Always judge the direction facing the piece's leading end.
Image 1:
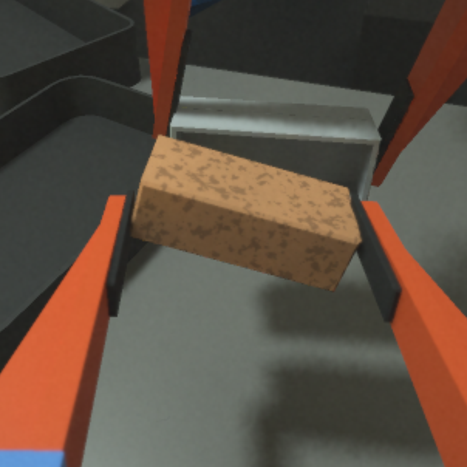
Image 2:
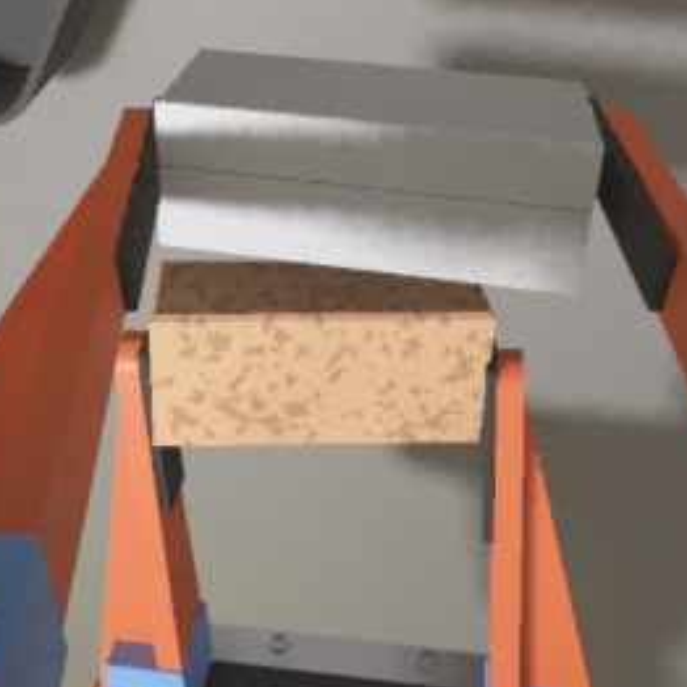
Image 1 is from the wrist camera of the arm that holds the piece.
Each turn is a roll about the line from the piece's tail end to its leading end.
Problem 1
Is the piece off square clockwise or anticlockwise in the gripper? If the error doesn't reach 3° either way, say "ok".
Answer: Anticlockwise
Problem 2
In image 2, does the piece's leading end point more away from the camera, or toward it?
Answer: Toward
